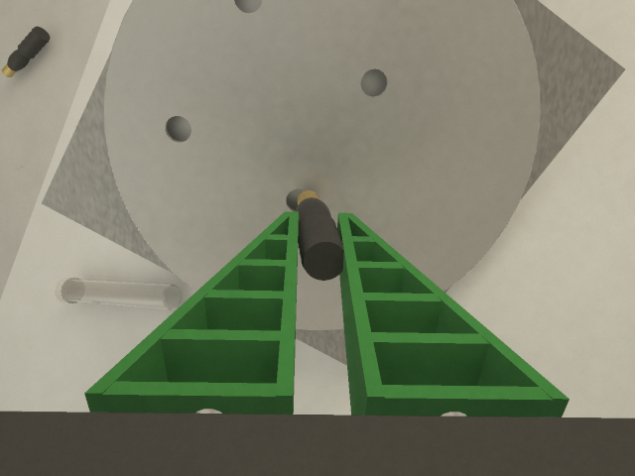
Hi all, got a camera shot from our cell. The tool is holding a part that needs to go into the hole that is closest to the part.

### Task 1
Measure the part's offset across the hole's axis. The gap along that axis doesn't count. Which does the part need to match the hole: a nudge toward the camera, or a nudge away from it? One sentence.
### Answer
It needs a nudge away from the camera.
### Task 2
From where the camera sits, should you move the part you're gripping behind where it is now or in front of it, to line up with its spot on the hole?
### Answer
Behind
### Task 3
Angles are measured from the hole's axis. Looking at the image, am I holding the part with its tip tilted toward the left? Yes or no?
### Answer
Yes
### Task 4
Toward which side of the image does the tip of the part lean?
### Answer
Left
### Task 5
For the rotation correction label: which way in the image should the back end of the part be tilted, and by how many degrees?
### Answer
Left, 5°
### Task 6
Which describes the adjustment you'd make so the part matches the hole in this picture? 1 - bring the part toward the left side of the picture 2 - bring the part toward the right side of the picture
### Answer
1
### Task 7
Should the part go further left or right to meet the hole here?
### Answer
left
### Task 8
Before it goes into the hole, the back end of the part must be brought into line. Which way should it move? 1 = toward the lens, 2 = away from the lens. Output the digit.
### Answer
1
